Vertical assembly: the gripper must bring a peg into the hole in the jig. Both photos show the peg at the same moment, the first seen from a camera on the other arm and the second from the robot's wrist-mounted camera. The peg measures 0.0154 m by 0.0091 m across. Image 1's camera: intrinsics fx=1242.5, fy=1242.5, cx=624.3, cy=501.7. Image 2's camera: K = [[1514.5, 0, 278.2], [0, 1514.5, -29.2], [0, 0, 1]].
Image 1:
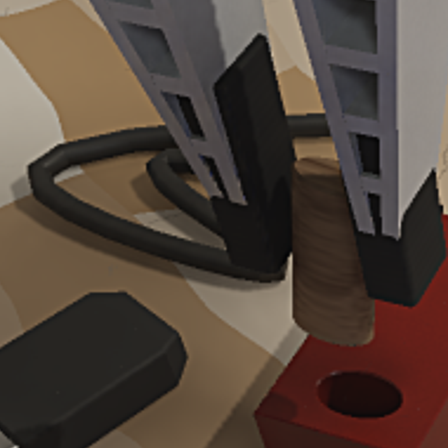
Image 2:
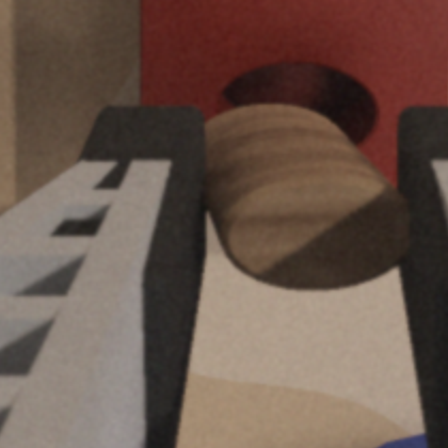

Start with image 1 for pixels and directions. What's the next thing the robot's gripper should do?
Tilt the peg's tail end 11 deg to the left, pivoting on its tip. Move the peg 1.7 mm to the right and 2.6 mm toward the viewer. Then guide it straight in.
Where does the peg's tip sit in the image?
[333, 328]
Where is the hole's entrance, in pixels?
[358, 393]
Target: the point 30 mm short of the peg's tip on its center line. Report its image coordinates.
[335, 191]
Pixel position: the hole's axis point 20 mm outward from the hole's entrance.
[340, 318]
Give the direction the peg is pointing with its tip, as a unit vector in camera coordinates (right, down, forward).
[-0.19, 0.65, 0.74]
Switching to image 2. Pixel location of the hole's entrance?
[295, 113]
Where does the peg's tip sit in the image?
[265, 149]
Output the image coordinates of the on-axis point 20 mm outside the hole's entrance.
[295, 175]
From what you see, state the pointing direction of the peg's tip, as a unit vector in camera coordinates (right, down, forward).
[-0.14, -0.08, 0.99]
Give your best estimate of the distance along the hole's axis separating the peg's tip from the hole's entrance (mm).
15.7 mm
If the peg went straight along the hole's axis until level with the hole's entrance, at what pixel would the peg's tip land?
[269, 103]
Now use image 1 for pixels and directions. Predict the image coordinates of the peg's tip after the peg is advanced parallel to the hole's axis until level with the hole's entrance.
[347, 386]
